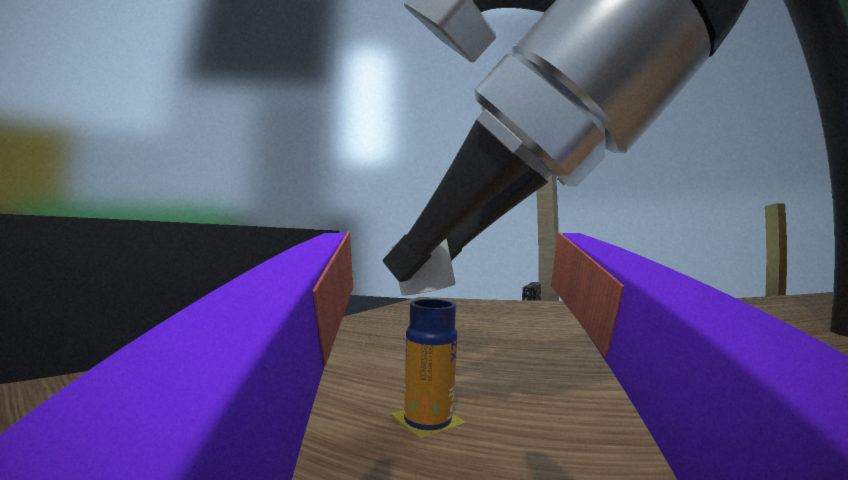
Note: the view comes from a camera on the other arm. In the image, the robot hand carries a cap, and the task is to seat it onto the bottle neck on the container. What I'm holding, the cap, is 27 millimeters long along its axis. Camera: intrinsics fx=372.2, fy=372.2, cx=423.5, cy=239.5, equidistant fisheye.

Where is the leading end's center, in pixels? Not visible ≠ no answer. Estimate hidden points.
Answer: (428, 289)

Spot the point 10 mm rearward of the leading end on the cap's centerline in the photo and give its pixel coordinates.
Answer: (424, 271)

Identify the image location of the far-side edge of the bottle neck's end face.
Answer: (433, 298)

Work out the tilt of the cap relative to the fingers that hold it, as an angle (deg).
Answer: 58.3°

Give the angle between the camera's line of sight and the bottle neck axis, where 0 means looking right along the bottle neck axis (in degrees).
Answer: 77.2°

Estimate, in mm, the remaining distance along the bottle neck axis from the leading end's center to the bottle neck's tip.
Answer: 9.1 mm

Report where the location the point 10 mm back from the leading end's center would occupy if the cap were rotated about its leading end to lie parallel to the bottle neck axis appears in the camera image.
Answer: (429, 271)

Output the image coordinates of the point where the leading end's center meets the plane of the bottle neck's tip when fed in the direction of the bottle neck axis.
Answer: (427, 305)

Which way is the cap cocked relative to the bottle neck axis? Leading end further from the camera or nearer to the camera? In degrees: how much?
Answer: Nearer, 6.1°

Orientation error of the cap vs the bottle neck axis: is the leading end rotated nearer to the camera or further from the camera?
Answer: Nearer

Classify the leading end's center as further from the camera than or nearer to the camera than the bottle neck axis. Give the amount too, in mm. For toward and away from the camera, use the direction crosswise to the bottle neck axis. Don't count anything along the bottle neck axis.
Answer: Hard to tell from this view: probably between 14.0 mm nearer and 3.0 mm nearer. I'd look again from closer, or from another side.

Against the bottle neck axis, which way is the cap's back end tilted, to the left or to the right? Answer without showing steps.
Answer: Left

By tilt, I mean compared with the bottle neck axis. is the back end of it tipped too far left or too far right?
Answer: left
